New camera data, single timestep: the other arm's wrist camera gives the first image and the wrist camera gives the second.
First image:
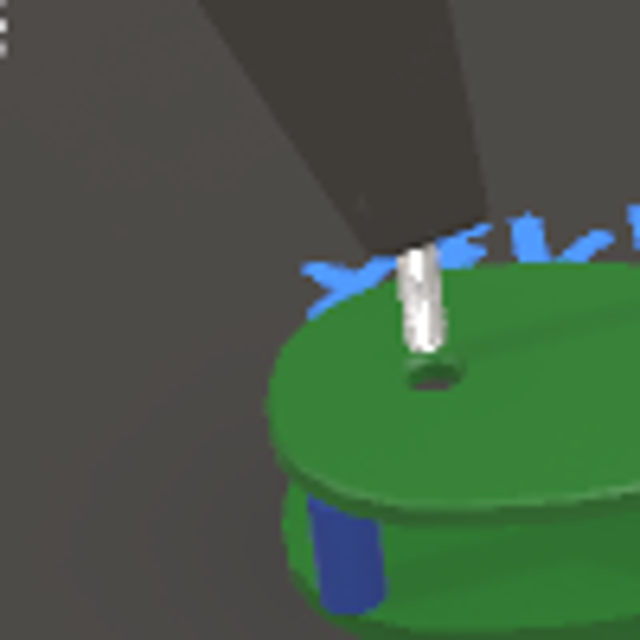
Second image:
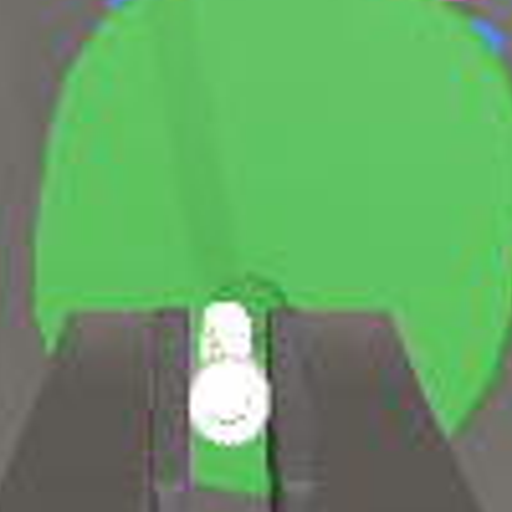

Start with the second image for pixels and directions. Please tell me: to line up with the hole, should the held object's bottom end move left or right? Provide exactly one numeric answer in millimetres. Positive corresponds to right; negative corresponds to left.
1.6
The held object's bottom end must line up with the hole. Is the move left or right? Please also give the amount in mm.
1.6 mm right
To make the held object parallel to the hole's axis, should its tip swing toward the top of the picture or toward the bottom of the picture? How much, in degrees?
0 deg
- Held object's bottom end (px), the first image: (425, 341)
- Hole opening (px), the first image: (432, 371)
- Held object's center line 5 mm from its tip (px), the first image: (420, 283)
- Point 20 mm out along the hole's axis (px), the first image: (408, 132)
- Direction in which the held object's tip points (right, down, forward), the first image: [0.06, 0.79, 0.61]
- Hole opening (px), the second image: (249, 314)
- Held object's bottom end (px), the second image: (224, 322)
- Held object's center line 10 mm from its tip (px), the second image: (226, 363)
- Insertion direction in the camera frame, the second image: [0.00, -0.07, 1.00]
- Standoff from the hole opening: 1.6 mm
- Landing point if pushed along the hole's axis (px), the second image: (224, 316)
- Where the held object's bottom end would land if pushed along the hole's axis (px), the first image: (427, 360)
